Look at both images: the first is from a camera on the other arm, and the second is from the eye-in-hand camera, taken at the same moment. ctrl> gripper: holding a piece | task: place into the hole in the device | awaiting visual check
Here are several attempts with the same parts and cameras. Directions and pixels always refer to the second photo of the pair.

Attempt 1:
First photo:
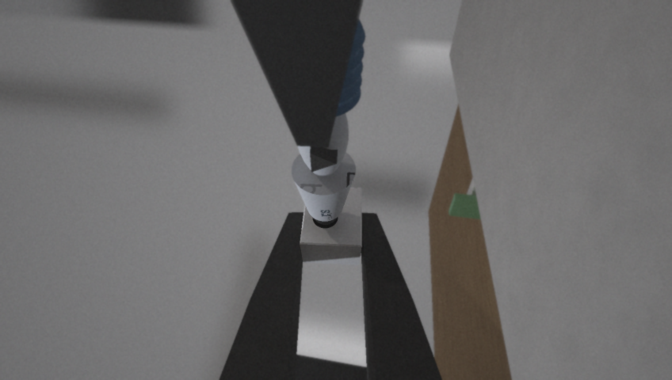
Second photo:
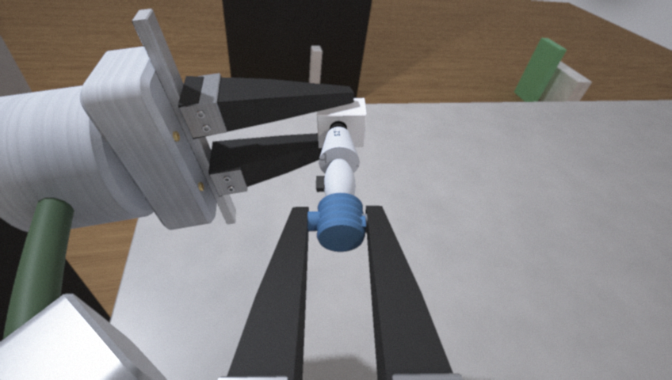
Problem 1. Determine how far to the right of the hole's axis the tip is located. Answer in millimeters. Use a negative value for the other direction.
0.0
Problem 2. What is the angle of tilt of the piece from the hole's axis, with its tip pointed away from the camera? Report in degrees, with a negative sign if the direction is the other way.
0
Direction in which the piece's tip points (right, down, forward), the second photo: [-0.01, -0.71, 0.70]

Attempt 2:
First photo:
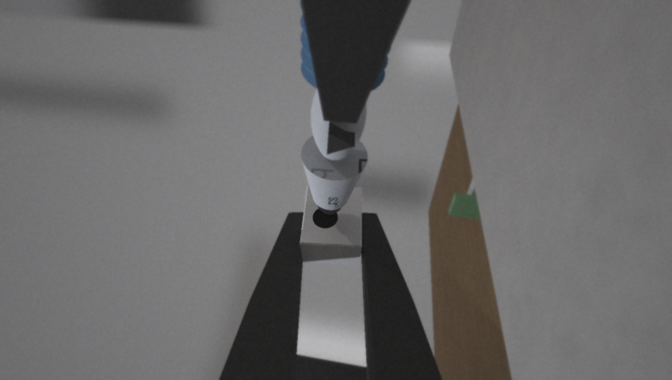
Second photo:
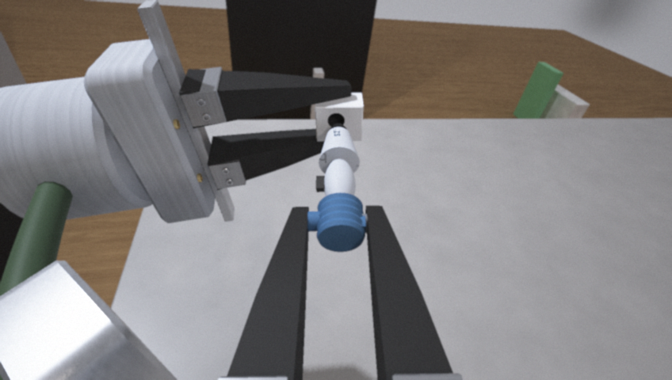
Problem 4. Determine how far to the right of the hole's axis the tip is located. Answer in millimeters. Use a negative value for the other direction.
1.1
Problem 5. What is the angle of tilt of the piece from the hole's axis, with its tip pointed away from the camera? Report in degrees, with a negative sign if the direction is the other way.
-4
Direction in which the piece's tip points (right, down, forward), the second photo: [-0.01, -0.71, 0.70]

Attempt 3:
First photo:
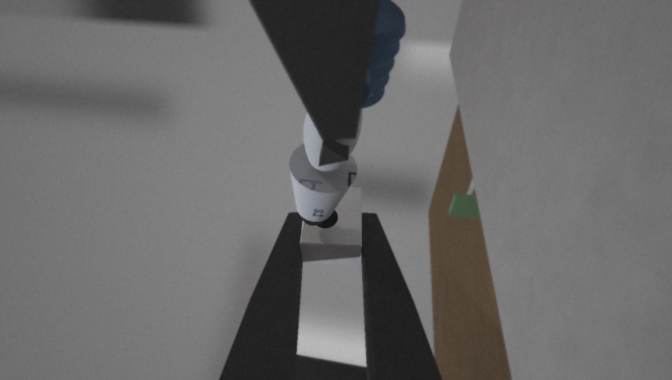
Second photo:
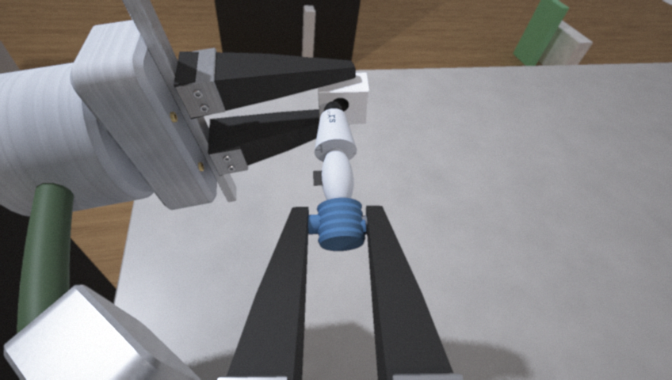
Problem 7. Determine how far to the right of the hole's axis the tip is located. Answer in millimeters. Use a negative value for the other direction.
-3.9
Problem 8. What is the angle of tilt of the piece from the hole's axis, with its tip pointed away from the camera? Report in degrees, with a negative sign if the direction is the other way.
-10
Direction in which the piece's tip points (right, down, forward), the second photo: [-0.06, -0.87, 0.49]
